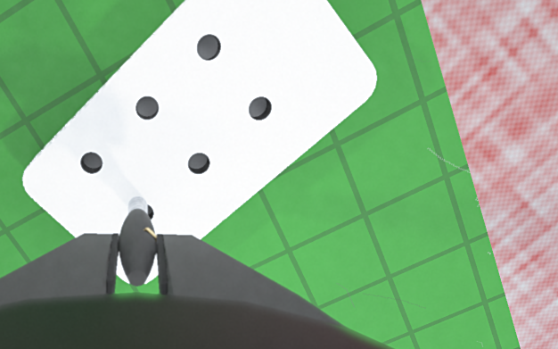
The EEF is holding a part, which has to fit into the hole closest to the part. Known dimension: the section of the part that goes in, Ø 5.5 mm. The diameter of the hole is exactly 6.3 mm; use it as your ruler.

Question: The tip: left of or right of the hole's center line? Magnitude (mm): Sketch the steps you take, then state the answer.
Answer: Tip at (137, 204), hole at (143, 213)
Gap along the axis ≈ 0.2 mm
Pushed straight in, it lands at (137, 204)
Its miss has a component of 5.5 px left
Scale that way ≈ 3.47 px/mm
Offset = 5.5 / 3.47 = 1.6 mm
=> Left, 1.6 mm

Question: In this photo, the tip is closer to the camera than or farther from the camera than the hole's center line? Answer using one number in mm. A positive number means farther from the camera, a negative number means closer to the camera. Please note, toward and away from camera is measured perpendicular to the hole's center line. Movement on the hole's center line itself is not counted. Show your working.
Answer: Tip at (137, 204), hole at (143, 213)
Gap along the axis ≈ 0.2 mm
Pushed straight in, it lands at (137, 204)
Its miss has a component of 8.9 px closer to the camera
Scale that way ≈ 3.26 px/mm
Offset = 8.9 / 3.26 = 2.7 mm
=> -2.7

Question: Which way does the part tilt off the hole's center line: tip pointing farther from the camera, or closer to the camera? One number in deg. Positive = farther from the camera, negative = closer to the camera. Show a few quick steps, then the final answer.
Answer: Tip at (137, 204)
30 mm back along its center line: (137, 253)
If it were straight, that would be at (137, 249)
The difference has a component of 4.2 px farther from the camera
At about 3.94 px/mm, that's 4.2 / 3.94 = 1.1 mm
Its tail end leans asin(1.1 / 30) = 2° that way, so its tip points closer to the camera
=> -2
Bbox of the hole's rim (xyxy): [132, 203, 154, 223]
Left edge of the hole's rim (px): (132, 213)
